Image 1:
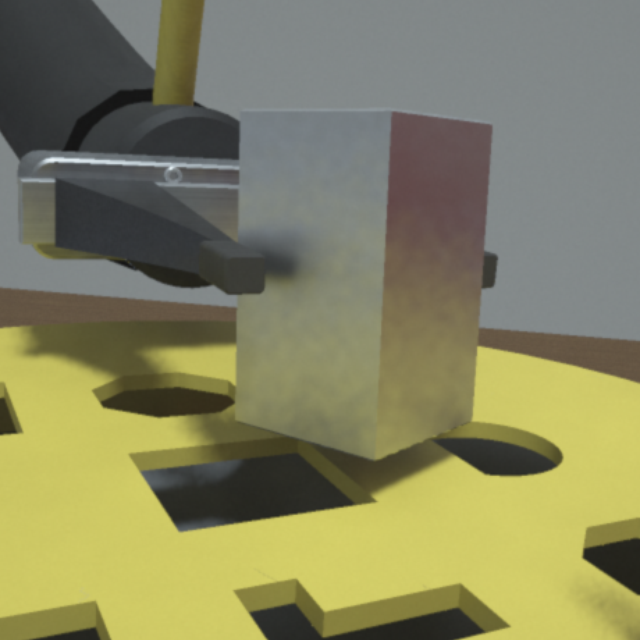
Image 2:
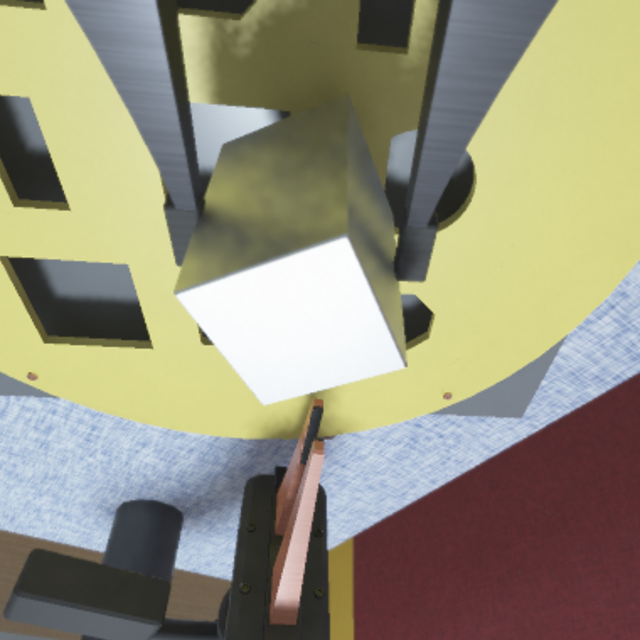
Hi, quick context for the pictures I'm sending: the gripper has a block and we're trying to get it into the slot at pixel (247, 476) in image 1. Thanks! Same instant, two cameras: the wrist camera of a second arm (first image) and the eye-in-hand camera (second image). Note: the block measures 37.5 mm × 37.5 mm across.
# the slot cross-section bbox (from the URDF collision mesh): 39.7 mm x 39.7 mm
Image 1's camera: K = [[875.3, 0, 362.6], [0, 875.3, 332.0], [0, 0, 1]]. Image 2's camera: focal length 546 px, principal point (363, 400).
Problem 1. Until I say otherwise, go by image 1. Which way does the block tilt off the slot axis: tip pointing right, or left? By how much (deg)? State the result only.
1° right
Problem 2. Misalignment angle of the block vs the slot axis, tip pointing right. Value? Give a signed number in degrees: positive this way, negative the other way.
1
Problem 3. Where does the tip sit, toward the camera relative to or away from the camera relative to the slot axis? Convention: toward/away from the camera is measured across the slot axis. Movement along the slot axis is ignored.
Away
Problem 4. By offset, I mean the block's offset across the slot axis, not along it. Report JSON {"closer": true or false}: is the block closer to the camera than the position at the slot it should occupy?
{"closer": false}
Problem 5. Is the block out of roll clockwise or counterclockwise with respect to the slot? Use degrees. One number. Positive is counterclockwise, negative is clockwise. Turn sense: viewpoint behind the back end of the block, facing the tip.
26
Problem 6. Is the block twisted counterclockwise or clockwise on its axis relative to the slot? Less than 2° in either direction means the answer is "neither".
Counterclockwise
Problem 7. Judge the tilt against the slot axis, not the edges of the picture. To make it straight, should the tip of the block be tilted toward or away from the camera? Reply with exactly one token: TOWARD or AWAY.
AWAY
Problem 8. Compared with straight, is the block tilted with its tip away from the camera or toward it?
It's tilted with its tip toward the camera.
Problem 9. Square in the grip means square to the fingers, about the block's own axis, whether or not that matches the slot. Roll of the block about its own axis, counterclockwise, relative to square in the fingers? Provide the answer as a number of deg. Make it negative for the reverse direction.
26
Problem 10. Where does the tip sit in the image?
(356, 422)
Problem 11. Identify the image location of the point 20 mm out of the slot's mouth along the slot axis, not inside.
(251, 383)
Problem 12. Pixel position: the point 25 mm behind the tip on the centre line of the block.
(360, 311)
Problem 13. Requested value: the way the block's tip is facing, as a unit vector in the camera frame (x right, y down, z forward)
[-0.04, 0.98, 0.19]
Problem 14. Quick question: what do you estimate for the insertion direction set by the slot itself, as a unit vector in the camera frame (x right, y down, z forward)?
[-0.07, 0.97, 0.22]
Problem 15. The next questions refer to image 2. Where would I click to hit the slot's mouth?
(225, 172)
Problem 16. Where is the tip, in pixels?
(312, 180)
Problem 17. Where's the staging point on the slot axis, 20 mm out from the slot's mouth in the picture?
(215, 210)
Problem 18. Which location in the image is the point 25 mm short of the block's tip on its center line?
(308, 227)
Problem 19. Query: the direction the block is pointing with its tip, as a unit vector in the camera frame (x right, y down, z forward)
[-0.02, -0.76, 0.65]
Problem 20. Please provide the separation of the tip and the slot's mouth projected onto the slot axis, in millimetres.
8
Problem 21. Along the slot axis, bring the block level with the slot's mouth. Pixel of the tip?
(313, 166)
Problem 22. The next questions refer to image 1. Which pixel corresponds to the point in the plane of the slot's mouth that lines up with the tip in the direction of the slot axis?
(353, 455)
